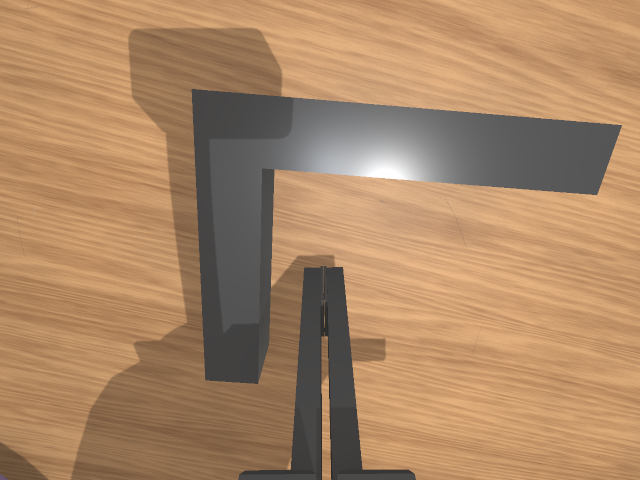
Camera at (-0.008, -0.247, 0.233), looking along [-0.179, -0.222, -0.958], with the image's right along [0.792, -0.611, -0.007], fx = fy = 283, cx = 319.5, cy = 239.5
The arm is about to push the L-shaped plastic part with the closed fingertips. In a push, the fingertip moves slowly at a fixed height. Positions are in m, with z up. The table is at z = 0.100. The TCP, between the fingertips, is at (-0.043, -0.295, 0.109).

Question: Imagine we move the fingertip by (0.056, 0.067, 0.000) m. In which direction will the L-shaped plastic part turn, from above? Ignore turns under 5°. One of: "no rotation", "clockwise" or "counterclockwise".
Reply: no rotation

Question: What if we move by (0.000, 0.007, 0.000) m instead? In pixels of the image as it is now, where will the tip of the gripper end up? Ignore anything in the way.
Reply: (315, 274)

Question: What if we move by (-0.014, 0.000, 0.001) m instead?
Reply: (300, 301)
